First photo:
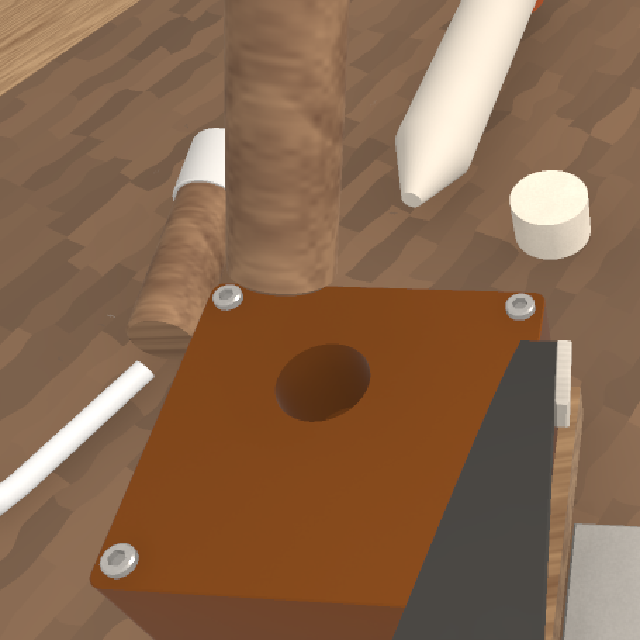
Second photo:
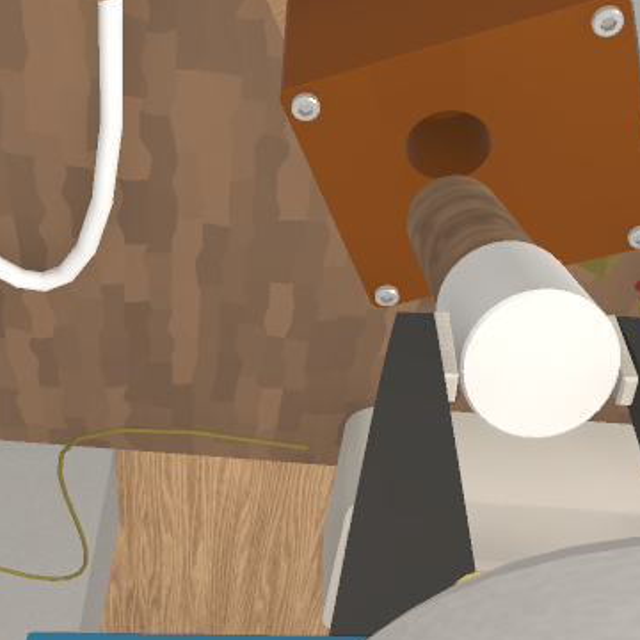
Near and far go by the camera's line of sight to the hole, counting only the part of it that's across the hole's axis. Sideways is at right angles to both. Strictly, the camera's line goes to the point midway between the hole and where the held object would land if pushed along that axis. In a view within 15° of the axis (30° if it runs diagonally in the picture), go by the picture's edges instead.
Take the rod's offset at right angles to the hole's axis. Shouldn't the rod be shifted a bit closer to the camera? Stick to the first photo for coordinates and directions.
Yes
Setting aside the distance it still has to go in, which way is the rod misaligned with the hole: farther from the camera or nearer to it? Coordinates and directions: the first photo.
Farther
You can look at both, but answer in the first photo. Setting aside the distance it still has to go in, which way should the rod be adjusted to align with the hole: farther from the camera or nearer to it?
Nearer
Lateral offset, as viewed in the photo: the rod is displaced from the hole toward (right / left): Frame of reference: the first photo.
Right
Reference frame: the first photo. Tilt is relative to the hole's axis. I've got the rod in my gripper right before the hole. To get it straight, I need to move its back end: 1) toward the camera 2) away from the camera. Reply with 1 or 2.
1
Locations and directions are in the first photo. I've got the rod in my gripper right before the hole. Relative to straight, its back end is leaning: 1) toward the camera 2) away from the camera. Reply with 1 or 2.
2
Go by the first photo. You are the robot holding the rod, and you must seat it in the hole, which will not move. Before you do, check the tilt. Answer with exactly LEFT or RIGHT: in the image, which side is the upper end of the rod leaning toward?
RIGHT
